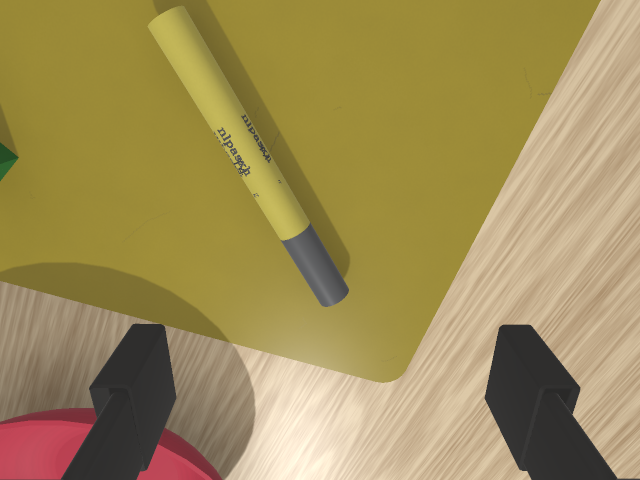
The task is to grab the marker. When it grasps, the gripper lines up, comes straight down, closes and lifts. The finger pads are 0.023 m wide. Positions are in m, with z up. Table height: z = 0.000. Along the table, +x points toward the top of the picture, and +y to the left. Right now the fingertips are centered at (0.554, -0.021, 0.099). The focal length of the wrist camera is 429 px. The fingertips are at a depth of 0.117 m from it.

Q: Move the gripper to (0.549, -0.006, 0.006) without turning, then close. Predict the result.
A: It's held firmly, and lifts cleanly.
